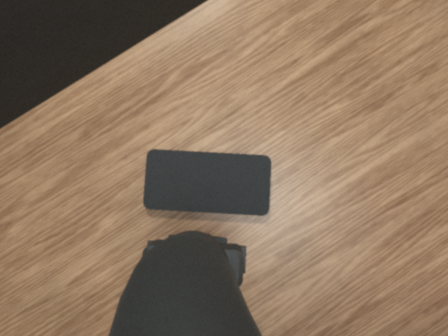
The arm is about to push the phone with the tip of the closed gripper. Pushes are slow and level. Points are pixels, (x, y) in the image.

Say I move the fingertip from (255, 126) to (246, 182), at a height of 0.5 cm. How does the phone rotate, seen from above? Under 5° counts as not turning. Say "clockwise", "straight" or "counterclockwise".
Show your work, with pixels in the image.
In the image, it goes mostly down.
The center of mass is at (207, 182).
The push's line passes right of the center of mass.
Pushing down, right of the center of mass, turns it clockwise.
Answer: clockwise
